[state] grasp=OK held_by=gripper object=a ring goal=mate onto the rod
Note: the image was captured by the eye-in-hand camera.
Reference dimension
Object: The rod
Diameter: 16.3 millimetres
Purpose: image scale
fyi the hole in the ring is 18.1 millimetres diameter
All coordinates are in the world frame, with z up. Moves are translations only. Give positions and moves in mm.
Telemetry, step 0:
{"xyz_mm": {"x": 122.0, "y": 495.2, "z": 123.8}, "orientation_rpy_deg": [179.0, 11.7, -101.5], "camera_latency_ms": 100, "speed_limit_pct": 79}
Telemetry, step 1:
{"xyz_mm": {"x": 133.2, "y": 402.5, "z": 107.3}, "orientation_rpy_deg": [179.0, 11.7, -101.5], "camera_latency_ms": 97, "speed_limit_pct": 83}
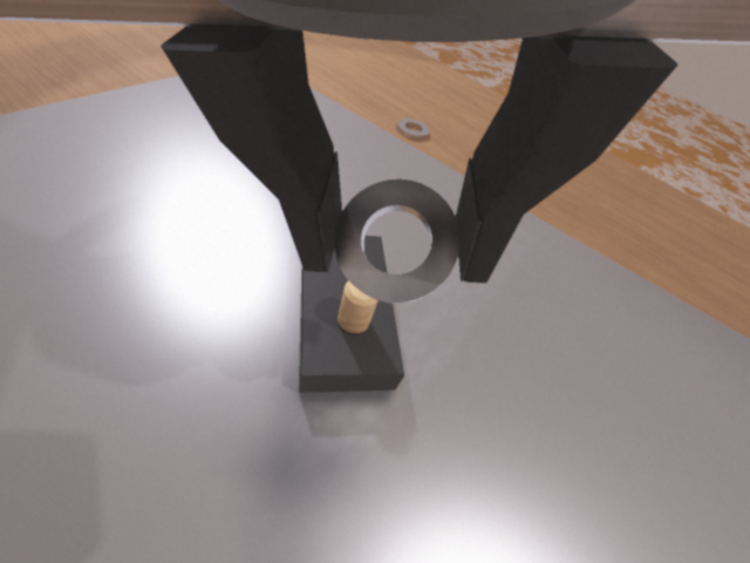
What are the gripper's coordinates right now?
{"x": 133.2, "y": 402.5, "z": 107.3}
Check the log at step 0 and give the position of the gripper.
{"x": 122.0, "y": 495.2, "z": 123.8}
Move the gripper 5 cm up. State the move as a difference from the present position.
{"x": 0.0, "y": 0.0, "z": 50.0}
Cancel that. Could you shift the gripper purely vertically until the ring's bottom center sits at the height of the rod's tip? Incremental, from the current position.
{"x": 0.0, "y": 0.0, "z": -59.5}
